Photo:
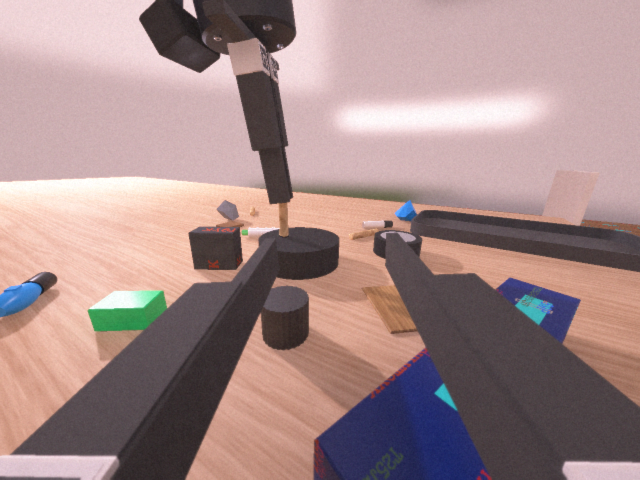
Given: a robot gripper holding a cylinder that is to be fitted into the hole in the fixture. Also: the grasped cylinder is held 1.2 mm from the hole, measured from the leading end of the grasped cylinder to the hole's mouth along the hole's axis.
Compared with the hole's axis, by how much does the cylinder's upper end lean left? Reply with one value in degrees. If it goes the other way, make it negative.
0.3
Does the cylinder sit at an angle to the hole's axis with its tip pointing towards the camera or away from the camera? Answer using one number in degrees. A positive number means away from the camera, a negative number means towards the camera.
5.1
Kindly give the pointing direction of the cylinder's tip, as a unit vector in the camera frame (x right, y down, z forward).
[-0.03, 0.92, 0.40]
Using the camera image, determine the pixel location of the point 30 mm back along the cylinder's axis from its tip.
[282, 204]
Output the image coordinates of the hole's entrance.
[284, 235]
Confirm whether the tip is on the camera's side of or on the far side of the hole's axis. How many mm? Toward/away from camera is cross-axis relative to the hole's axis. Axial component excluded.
Hard to tell from this view: somewhere between 10.0 mm to the camera's side and 4.0 mm to the far side. I'd look again from closer, or from another side.
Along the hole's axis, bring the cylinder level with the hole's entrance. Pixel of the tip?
[284, 236]
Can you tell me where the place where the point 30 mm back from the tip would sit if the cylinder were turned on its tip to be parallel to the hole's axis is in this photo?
[283, 203]
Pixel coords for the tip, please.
[284, 235]
